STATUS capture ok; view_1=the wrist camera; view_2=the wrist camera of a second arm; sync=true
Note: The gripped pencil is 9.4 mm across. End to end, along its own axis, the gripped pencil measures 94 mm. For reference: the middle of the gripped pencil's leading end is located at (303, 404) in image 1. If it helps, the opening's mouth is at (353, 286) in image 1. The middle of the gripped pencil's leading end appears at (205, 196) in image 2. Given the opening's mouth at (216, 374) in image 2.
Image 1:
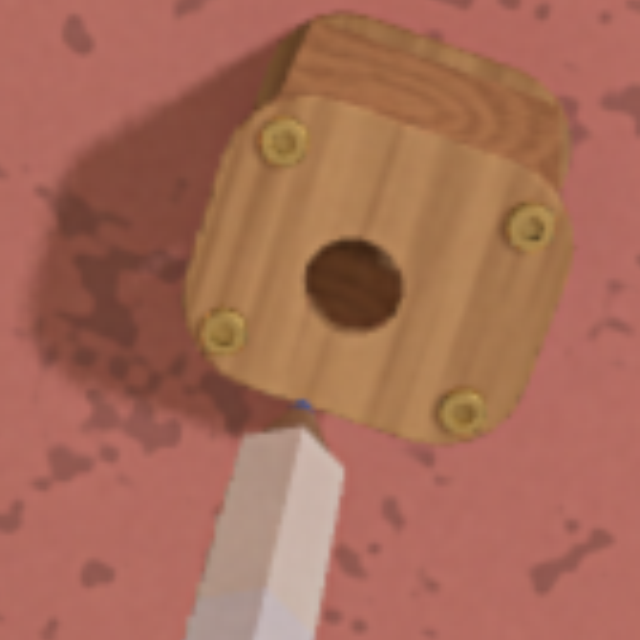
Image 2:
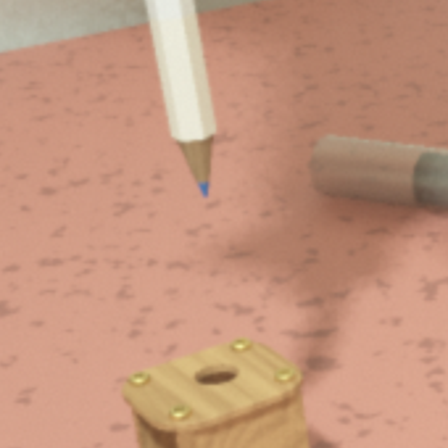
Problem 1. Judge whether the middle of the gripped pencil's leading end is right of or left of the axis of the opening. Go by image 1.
left
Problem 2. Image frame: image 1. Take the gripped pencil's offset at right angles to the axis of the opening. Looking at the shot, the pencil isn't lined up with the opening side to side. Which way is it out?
Left
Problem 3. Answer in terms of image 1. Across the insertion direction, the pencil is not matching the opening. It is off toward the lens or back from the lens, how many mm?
Toward the lens, 4.9 mm.
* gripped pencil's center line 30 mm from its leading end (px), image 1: (261, 579)
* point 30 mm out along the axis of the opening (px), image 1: (325, 397)
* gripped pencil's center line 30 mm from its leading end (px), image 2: (180, 59)
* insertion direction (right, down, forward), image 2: [0.05, 0.89, 0.46]
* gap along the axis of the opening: 44.4 mm
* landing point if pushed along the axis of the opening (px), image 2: (233, 379)
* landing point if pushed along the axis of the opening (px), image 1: (349, 238)
